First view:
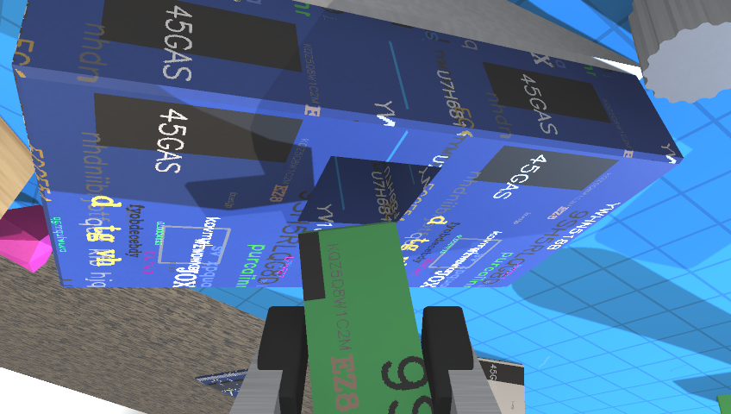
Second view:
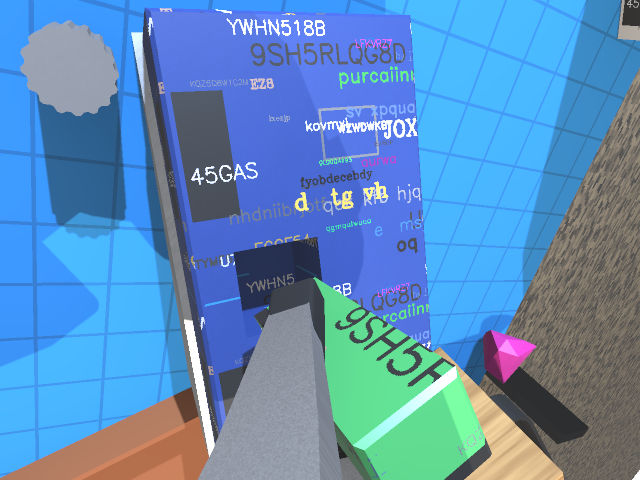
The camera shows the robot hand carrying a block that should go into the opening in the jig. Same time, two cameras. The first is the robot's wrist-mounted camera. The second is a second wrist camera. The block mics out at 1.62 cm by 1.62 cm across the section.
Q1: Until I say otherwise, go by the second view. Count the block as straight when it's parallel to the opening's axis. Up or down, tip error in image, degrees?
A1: Up 2°

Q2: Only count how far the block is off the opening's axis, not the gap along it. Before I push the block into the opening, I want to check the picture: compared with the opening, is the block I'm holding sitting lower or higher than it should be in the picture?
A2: lower

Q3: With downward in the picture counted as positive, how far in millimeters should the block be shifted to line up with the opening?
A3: -6.1 mm

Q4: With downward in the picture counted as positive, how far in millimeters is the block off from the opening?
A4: +6.1 mm

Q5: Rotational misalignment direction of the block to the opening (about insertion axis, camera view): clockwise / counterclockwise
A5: counterclockwise

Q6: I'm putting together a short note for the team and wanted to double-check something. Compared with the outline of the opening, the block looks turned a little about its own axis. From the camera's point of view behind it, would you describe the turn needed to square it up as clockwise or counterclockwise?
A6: Clockwise

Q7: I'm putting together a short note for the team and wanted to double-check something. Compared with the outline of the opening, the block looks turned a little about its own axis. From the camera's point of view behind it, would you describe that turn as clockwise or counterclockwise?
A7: Counterclockwise
